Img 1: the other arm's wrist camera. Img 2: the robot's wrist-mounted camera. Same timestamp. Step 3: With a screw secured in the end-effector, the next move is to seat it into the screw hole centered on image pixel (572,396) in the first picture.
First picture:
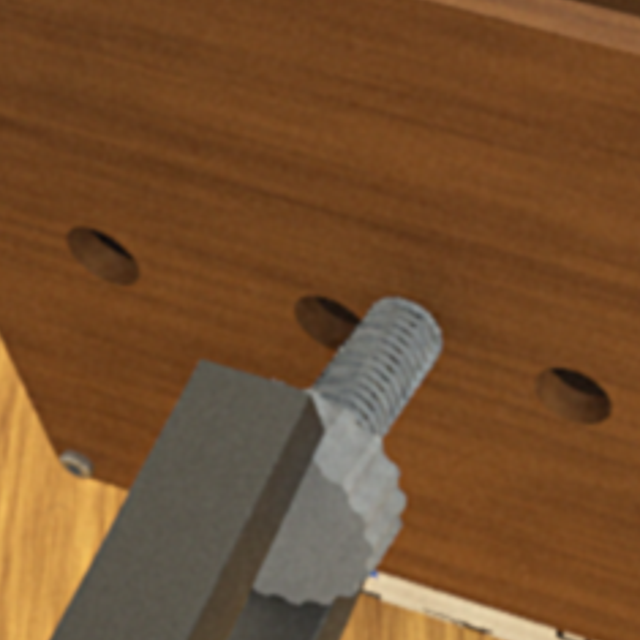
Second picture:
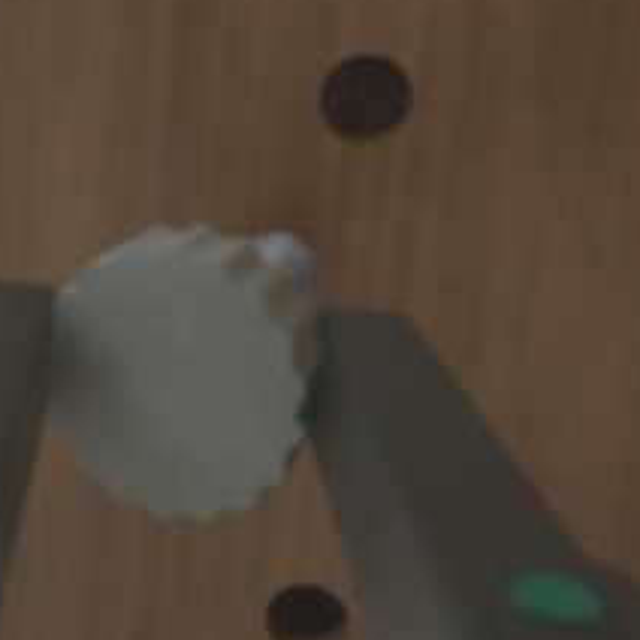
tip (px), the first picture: (405, 331)
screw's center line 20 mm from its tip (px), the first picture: (346, 413)
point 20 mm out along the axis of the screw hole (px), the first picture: (524, 502)
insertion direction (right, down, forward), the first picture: [0.34, -0.81, 0.47]
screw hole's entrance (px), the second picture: (366, 100)
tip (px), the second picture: (279, 274)
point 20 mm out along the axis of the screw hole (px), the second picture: (372, 125)
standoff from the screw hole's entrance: 4.0 mm
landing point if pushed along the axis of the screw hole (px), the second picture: (280, 265)
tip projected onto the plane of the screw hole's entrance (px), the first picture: (416, 311)
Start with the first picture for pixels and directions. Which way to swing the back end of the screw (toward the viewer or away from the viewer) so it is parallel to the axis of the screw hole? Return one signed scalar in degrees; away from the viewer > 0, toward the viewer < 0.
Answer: 12
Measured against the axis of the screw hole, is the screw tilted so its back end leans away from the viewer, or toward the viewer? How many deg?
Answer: 12° toward
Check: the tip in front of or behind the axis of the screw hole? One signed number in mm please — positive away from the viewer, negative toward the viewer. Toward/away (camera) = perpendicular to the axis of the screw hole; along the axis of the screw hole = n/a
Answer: -1.0
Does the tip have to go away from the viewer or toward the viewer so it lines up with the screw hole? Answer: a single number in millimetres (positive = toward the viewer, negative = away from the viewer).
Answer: -1.0
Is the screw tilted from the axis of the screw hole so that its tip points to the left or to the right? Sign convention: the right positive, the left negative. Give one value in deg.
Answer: 4
